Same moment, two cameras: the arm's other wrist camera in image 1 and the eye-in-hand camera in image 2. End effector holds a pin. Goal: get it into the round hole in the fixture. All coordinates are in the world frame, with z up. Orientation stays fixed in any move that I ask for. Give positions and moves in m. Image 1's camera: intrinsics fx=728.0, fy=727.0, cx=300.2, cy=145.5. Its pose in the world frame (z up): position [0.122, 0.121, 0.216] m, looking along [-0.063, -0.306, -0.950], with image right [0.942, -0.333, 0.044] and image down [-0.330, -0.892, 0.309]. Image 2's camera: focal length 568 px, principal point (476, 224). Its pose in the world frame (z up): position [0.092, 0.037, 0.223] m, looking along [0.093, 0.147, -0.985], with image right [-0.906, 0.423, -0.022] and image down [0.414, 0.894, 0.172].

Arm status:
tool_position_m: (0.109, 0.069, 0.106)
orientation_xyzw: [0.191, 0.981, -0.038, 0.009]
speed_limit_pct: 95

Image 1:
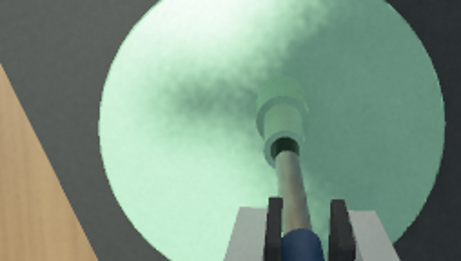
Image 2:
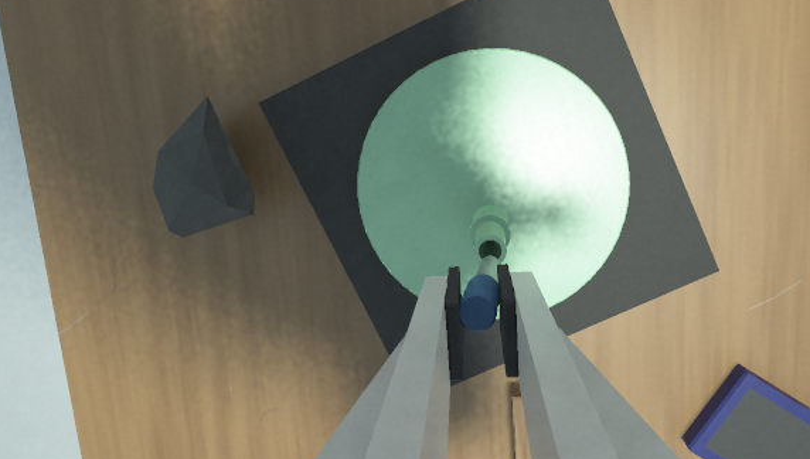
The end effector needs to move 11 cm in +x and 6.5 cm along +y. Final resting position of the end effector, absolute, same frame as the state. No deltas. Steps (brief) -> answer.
Now at (0.109, 0.069, 0.106)
Move by (0.110, 0.065, 0.000)
x: 0.109 + 0.110 = 0.219
y: 0.069 + 0.065 = 0.134
z: 0.106 + 0.000 = 0.106
Final answer: (0.219, 0.134, 0.106)

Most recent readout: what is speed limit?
95%

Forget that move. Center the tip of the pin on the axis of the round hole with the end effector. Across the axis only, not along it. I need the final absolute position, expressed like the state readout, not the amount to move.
(0.108, 0.068, 0.106)
